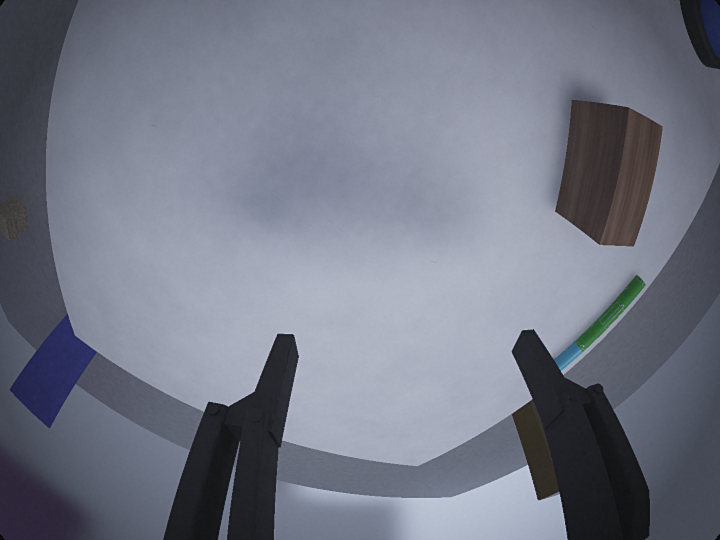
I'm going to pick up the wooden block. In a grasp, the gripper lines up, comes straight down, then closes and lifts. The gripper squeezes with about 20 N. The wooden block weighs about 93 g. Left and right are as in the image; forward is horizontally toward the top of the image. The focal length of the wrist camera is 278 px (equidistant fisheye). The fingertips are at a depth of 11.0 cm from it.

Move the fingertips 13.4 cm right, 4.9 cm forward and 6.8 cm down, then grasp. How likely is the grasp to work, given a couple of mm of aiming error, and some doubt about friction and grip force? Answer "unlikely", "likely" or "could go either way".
likely

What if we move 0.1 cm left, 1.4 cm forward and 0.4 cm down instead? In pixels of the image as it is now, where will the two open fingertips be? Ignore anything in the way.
(291, 314) and (521, 312)

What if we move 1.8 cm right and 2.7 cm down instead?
(342, 306) and (523, 303)
